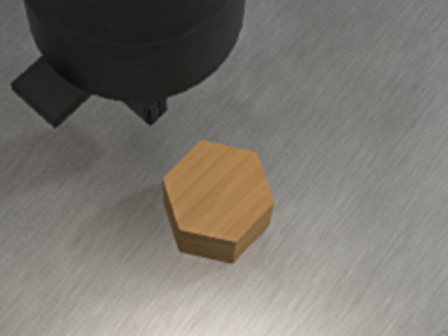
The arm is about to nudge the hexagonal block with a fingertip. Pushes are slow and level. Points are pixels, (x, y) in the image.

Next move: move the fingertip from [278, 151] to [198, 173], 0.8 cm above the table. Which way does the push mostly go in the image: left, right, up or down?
left

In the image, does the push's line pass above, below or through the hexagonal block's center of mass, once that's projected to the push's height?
Above it

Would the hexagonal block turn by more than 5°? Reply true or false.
true
